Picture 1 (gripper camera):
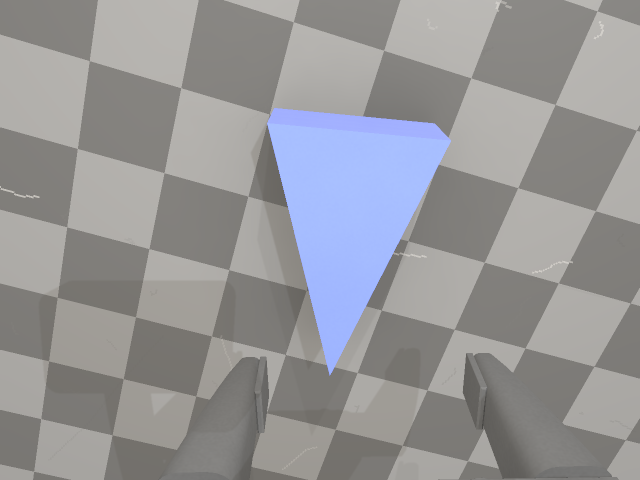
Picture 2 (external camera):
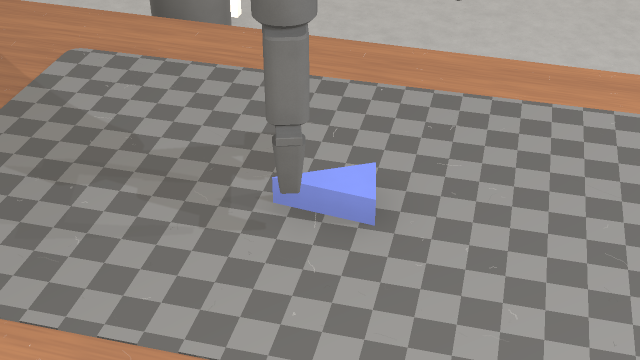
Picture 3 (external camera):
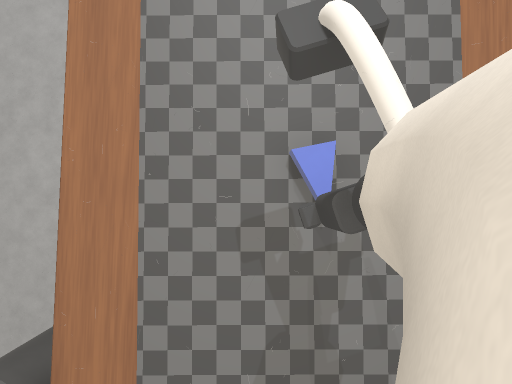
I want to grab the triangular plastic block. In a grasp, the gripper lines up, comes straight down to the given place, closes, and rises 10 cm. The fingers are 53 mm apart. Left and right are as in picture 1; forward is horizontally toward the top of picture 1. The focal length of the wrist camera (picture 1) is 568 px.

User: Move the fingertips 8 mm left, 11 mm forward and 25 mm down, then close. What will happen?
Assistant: It's held firmly, and lifts cleanly.

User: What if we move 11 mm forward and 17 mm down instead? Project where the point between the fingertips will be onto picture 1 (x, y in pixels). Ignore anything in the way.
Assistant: (362, 306)

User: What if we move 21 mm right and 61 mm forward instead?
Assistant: (465, 153)
